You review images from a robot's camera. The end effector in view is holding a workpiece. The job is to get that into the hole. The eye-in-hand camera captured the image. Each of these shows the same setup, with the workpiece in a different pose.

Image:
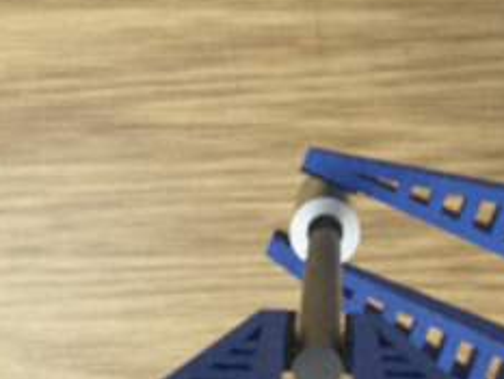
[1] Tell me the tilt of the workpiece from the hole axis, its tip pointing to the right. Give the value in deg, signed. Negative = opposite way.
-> 0
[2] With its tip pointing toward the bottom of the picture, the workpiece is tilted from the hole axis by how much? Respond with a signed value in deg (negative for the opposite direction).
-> 0
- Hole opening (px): [325, 232]
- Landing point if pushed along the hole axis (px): [325, 232]
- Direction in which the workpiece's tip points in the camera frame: [-0.03, -0.03, 1.00]

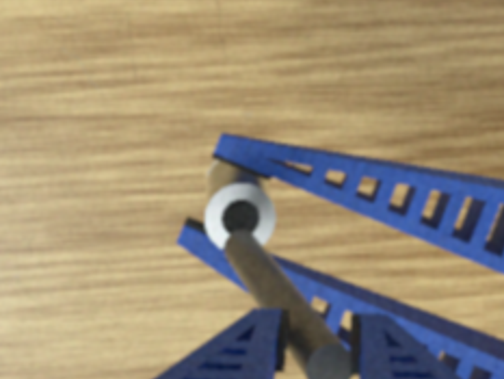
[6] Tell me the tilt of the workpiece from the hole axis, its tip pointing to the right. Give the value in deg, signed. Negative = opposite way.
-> -9
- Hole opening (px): [240, 218]
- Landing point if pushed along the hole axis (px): [239, 234]
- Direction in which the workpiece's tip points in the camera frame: [-0.30, -0.03, 0.95]
